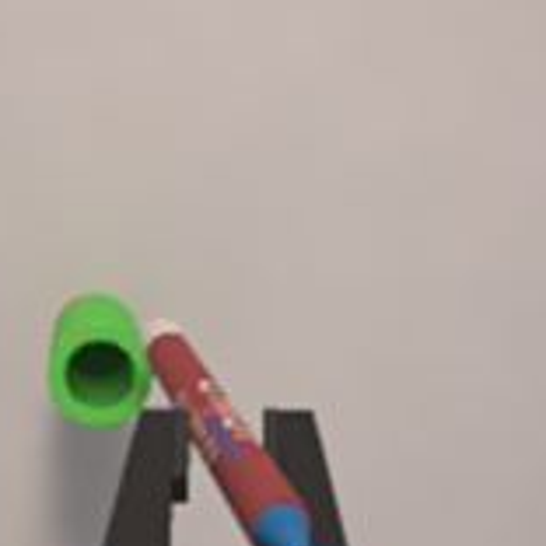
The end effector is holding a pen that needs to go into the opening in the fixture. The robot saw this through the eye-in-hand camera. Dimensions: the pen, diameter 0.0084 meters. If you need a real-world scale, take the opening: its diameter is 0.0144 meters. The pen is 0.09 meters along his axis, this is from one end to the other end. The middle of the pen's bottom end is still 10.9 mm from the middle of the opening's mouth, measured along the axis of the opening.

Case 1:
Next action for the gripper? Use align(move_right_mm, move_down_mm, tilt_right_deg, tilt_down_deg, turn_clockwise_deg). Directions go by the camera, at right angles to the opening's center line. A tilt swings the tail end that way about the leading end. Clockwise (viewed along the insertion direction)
align(-11.2, 8.9, -7, -10, 0)
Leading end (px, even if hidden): [158, 338]
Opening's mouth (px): [100, 375]
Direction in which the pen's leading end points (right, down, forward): [-0.25, -0.33, 0.91]
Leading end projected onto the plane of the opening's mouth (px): [154, 331]
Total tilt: 12°
